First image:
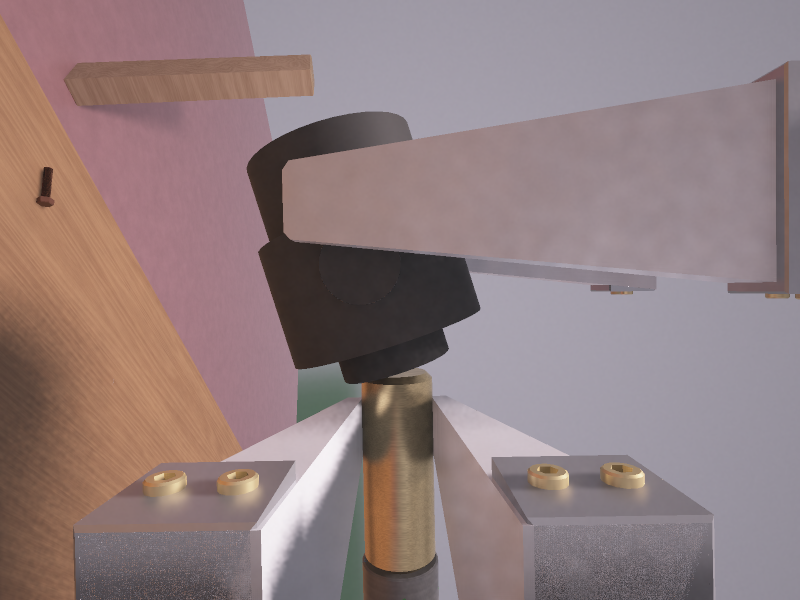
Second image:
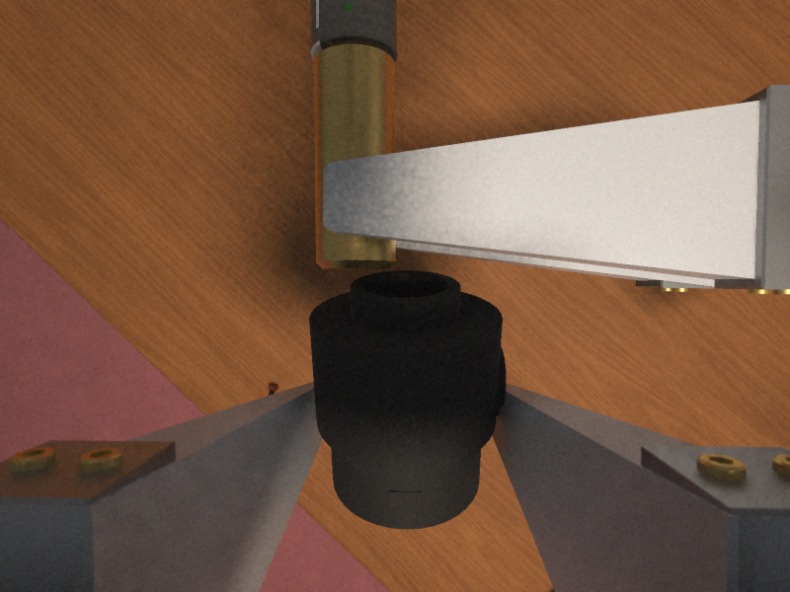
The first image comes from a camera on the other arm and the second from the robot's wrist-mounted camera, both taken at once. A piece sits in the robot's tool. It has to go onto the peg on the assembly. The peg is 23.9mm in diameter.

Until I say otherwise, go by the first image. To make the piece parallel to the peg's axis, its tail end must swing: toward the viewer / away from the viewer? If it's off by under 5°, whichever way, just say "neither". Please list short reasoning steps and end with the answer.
If it were straight, the piece would be seen about 81° from end-on
It's seen about 81° from end-on
Its tail end leans 81 - 81 = 0°
So: neither
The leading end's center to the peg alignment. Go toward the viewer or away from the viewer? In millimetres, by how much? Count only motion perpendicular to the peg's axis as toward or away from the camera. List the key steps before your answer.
The first image: leading end at (397, 364), peg at (396, 371)
The second image: leading end at (405, 284), peg at (356, 268)
Let g be the gap along the axis, d the offset away from the first image's camera, and s the offset to the right in the first image
s ≈ 0.2 mm
In the first image it looks 2.1 mm out along the axis: 0.98 g + 0.18 d = 2.1
In the second image it looks 14.6 mm across the axis (right is positive): -0.99 d - 0.11 s = 14.6
Solving: g = 4.9 mm, d = -14.8 mm
So: 14.8 mm away
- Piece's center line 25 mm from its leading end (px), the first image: (372, 286)
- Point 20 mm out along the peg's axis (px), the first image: (395, 312)
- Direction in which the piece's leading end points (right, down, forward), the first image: [0.30, 0.95, 0.02]
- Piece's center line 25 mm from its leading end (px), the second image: (405, 360)
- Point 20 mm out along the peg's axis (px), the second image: (356, 335)
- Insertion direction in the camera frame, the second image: [-0.01, -1.00, -0.02]
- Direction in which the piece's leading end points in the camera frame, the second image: [-0.01, -0.95, -0.31]
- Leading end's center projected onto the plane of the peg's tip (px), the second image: (404, 268)
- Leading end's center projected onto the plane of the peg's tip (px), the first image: (397, 380)
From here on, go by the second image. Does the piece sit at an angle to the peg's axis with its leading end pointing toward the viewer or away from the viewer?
Toward
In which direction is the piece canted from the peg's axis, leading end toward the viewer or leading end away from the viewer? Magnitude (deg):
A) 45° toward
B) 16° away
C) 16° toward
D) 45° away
C
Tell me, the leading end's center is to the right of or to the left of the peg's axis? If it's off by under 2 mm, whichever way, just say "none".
Right
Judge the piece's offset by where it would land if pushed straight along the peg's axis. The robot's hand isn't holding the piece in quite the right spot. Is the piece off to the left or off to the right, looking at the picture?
It's off to the right.
